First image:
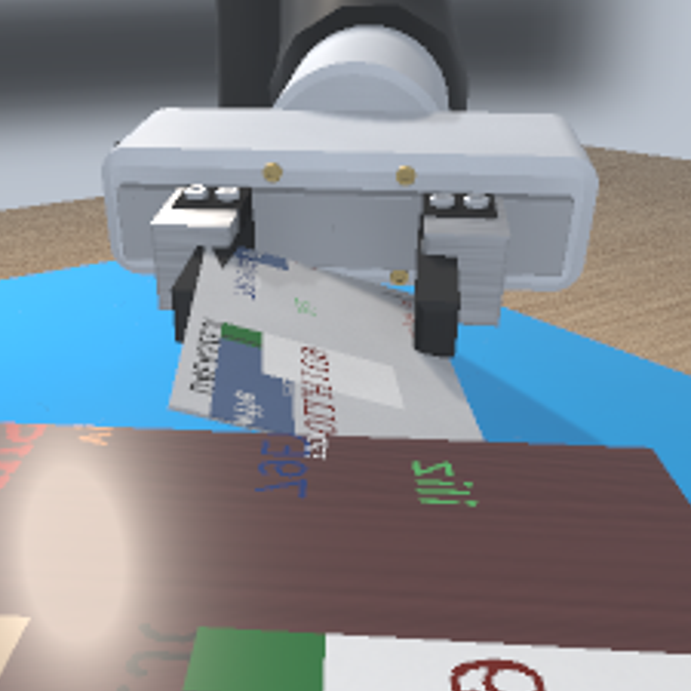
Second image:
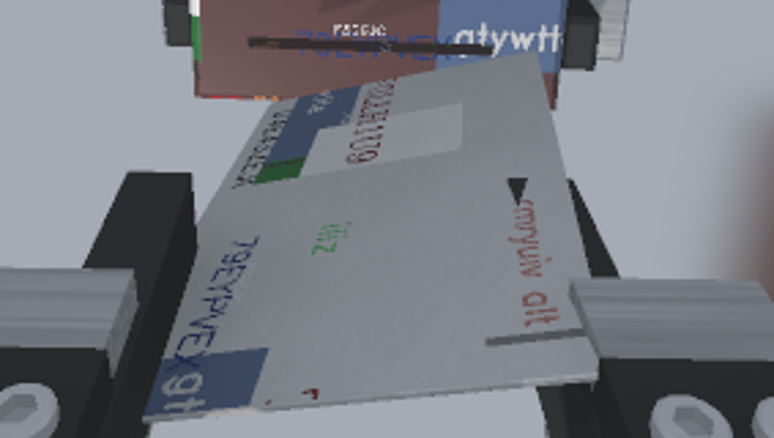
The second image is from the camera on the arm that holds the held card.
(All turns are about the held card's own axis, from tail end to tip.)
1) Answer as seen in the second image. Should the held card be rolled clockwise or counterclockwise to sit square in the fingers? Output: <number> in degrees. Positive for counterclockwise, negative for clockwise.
-16

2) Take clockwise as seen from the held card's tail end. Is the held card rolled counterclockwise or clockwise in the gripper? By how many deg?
counterclockwise, 16 degrees

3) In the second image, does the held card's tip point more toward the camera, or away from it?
away

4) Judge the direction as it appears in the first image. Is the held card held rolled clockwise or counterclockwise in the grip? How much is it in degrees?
clockwise, 16 degrees

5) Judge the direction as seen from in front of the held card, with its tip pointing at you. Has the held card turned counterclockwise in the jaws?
no
